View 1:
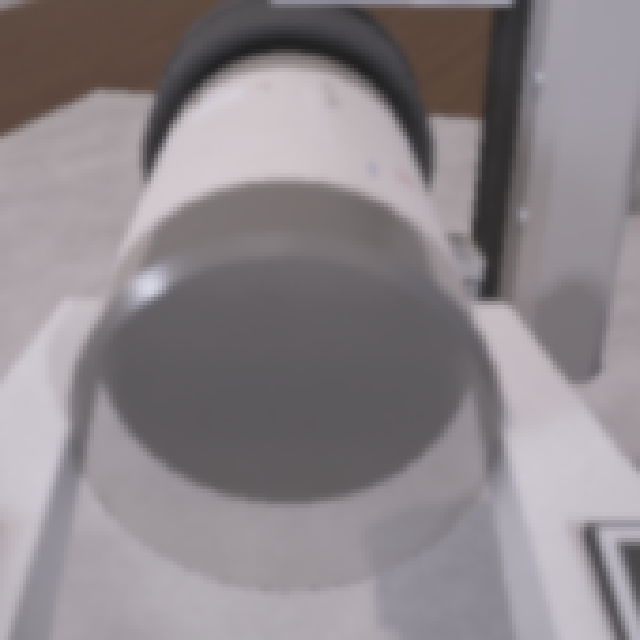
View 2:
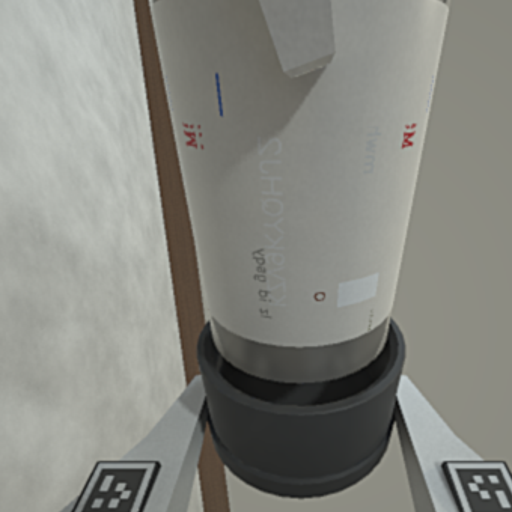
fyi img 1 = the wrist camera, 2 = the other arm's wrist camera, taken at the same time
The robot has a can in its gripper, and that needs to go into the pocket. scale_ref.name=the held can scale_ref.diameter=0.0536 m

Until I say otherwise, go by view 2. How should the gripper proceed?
It's lined up and straight, so guide it straight in.
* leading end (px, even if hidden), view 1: [286, 171]
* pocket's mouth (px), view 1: [287, 166]
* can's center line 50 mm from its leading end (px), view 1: [285, 279]
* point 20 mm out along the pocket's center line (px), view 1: [287, 201]
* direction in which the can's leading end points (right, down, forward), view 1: [0.03, -0.38, 0.93]
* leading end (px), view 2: [299, 327]
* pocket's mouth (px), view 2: [301, 333]
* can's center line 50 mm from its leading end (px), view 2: [299, 151]
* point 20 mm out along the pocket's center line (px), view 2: [301, 277]
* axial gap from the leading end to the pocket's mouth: 2.3 mm
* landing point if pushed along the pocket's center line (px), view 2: [299, 333]
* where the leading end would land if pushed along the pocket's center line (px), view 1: [286, 168]
